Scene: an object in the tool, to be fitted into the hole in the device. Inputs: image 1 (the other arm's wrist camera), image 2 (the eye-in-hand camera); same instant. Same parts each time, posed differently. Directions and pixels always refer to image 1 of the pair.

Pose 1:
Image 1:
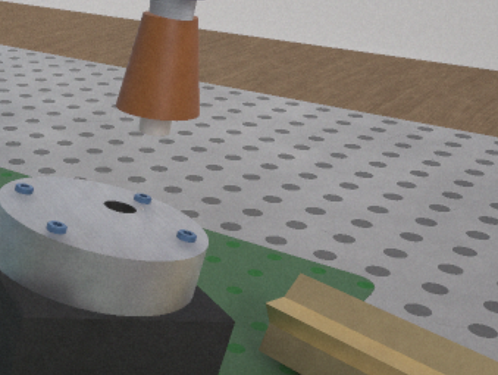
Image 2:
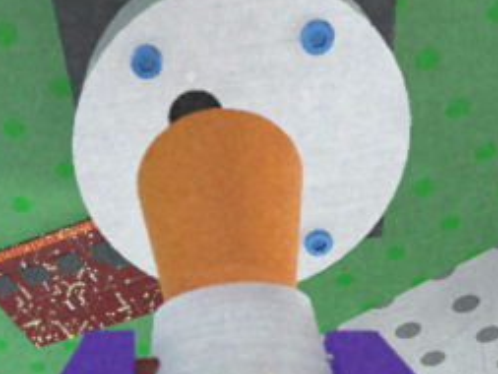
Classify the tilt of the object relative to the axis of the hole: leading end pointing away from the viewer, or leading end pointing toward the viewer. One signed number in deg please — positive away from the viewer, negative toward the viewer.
+3
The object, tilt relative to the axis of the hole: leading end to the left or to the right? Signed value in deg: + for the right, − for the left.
+6
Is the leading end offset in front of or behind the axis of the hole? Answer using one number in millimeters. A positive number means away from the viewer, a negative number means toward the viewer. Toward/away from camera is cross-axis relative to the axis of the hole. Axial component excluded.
-1.2
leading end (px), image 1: [154, 131]
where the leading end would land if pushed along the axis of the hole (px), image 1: [133, 211]
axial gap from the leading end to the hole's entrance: 30.0 mm

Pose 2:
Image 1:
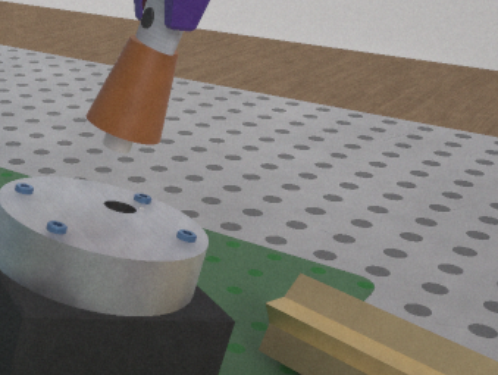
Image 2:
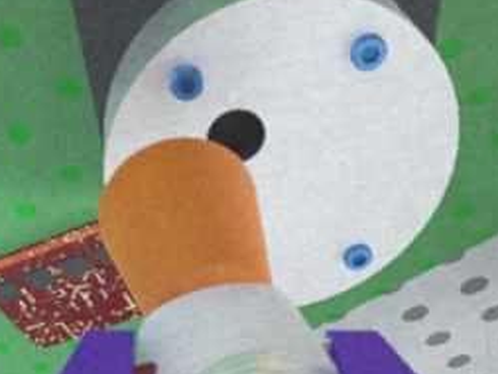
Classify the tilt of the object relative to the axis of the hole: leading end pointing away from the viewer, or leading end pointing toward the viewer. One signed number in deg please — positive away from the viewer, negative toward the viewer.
+3
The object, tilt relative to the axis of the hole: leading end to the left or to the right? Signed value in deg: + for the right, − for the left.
-7
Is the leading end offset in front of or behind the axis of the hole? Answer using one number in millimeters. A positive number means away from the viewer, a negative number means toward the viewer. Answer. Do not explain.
+12.8
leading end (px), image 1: [115, 147]
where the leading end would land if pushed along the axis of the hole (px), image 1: [104, 192]
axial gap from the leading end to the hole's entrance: 18.1 mm

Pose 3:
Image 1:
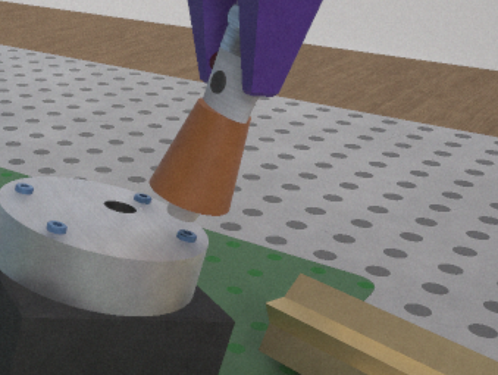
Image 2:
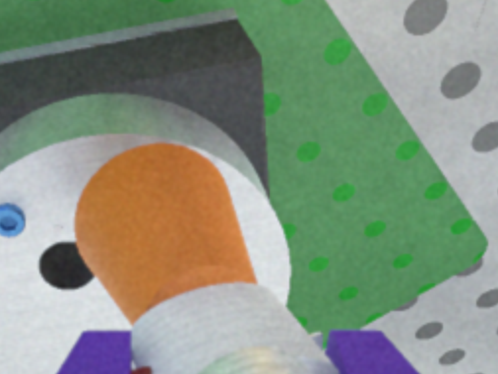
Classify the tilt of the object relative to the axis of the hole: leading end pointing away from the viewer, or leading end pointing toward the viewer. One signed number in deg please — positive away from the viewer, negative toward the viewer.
+5
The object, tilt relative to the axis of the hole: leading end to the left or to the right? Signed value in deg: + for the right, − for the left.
-6
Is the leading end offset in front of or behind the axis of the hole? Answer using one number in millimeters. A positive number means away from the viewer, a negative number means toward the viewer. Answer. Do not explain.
-7.9
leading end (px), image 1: [181, 214]
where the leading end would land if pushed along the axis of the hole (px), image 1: [176, 229]
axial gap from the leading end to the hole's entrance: 5.6 mm

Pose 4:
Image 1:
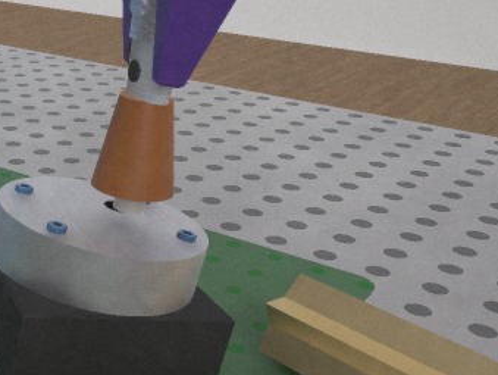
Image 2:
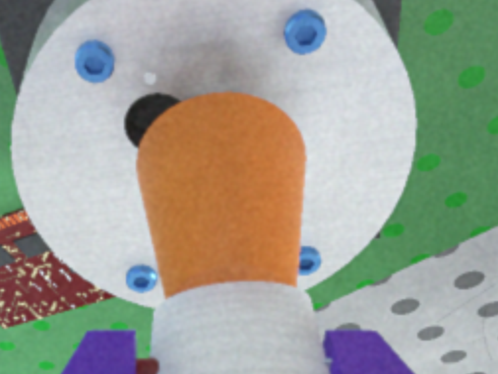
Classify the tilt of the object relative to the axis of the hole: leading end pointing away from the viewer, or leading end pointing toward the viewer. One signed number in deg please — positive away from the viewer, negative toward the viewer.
+2
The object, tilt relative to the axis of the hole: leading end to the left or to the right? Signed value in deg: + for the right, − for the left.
+5
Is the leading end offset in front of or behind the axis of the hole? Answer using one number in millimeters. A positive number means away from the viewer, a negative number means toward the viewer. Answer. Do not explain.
-10.3
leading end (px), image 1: [128, 208]
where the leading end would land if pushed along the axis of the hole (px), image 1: [126, 217]
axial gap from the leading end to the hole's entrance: 3.5 mm

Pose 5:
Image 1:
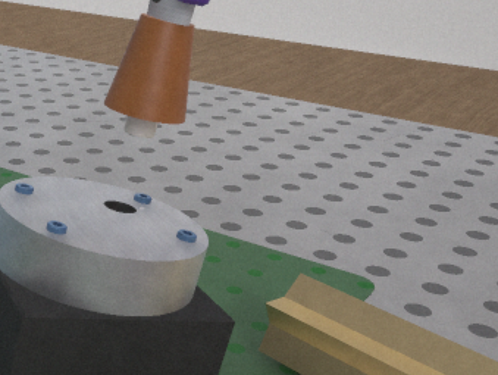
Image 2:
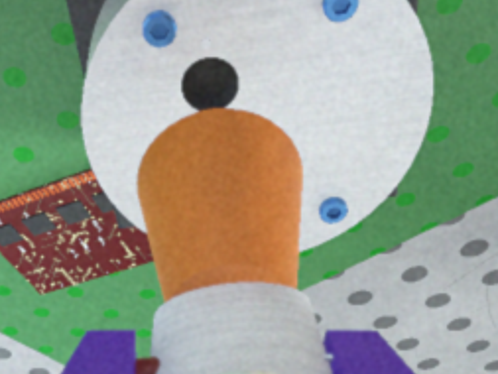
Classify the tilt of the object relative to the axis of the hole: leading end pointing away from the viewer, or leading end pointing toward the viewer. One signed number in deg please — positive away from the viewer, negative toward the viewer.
0
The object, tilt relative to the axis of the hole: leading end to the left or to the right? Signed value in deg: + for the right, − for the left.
0
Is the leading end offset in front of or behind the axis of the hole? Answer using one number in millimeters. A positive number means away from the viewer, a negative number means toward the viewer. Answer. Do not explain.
0.0
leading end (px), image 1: [138, 133]
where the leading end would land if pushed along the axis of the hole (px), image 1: [120, 207]
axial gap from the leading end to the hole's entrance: 27.9 mm
